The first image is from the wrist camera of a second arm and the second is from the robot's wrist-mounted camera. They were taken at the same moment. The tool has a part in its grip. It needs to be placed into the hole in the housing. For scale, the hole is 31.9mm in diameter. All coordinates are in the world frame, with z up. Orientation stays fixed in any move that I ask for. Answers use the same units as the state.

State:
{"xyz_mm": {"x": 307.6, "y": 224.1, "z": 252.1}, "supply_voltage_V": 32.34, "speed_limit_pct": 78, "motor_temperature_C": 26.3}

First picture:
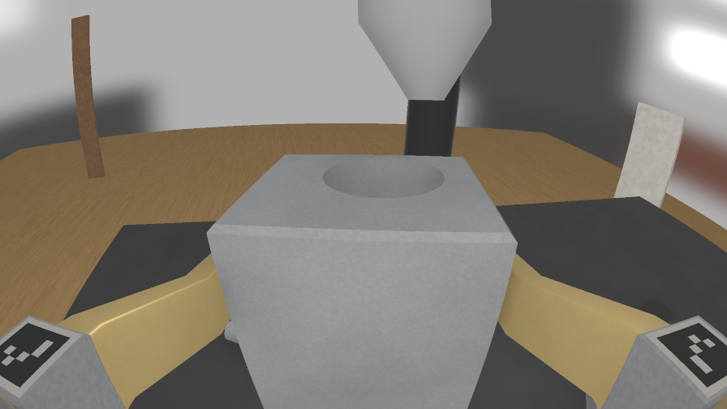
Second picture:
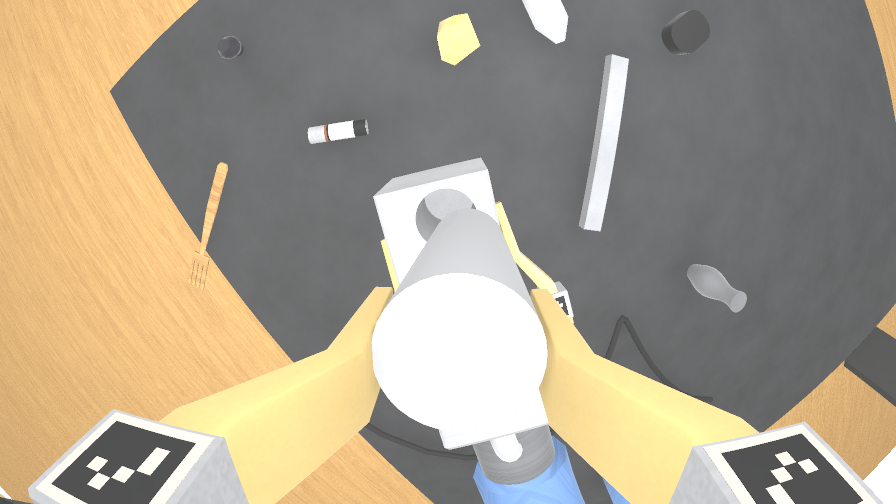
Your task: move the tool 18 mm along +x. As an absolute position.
{"x": 325.6, "y": 224.1, "z": 252.1}
